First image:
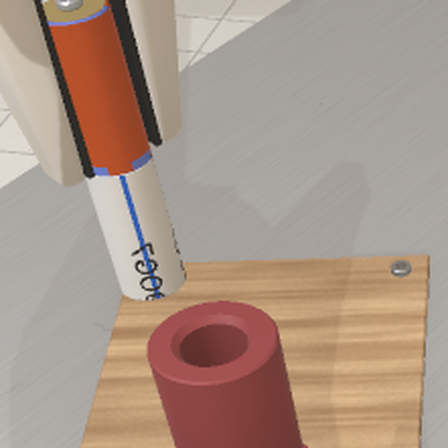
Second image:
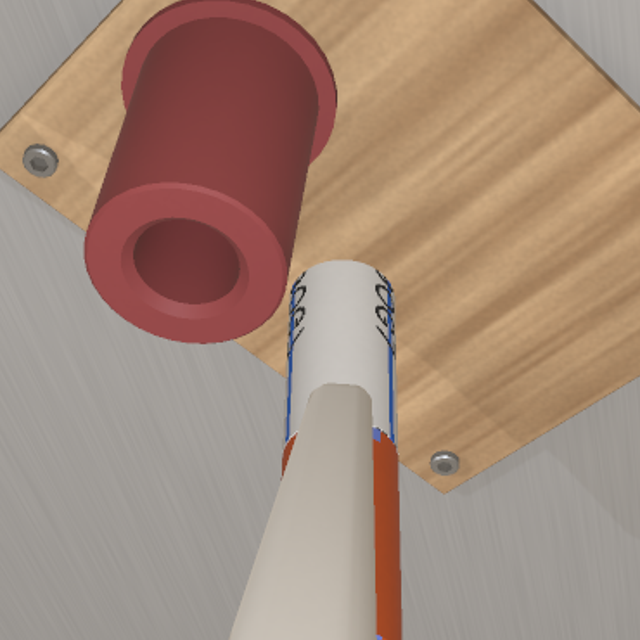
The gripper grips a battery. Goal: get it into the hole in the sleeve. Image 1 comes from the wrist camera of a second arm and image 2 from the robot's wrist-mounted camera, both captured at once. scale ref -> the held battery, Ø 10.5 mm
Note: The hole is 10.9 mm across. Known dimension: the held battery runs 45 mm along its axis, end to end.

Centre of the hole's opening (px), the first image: [212, 340]
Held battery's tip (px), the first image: [154, 284]
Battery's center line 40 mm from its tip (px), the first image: [79, 35]
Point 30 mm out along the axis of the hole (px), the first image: [168, 169]
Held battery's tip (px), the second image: [342, 297]
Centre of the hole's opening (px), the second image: [184, 269]
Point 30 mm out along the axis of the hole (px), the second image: [128, 489]
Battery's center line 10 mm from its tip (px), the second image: [341, 368]
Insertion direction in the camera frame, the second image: [0.09, -0.75, 0.66]
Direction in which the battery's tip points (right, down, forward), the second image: [0.00, -0.77, 0.64]
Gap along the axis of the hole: 1.9 mm
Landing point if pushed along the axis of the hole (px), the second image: [344, 284]
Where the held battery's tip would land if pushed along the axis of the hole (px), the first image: [157, 294]
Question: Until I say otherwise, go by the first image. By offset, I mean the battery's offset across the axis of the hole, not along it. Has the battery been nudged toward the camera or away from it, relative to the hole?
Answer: Away from it
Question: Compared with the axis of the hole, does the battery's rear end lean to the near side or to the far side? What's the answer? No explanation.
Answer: Far side
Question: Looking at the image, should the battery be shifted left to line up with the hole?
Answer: No
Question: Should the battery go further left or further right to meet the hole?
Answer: right
